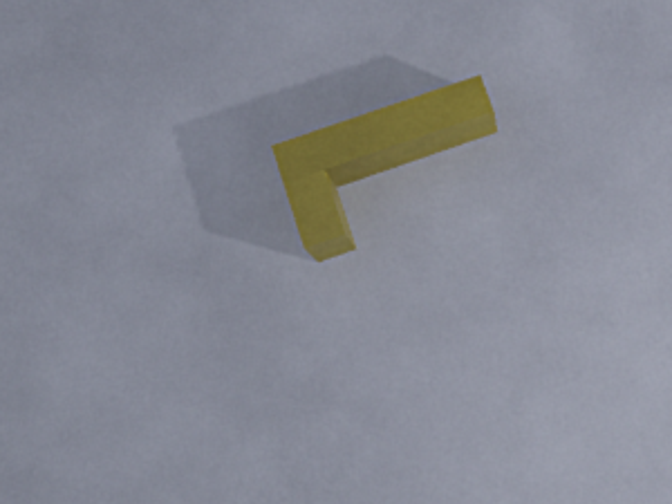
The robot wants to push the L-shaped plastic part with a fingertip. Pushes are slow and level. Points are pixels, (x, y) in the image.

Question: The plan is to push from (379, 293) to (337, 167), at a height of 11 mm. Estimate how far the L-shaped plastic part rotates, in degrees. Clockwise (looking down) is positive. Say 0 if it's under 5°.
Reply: 22
